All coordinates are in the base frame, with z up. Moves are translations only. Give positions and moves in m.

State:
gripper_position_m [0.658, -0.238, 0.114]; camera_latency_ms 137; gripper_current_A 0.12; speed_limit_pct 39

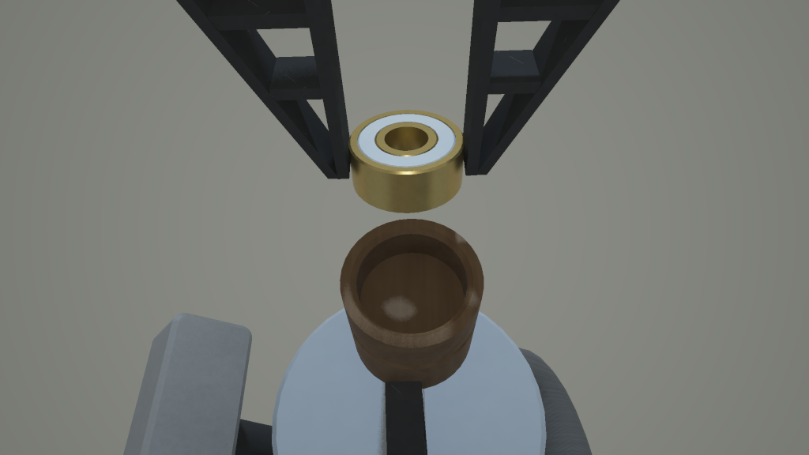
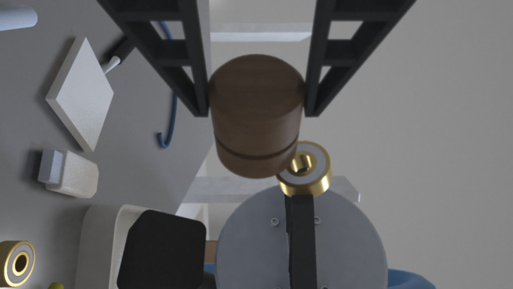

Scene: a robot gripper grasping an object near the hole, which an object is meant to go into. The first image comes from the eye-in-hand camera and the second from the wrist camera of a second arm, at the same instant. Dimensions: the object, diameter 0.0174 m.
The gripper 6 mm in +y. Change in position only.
[0.000, 0.006, 0.000]
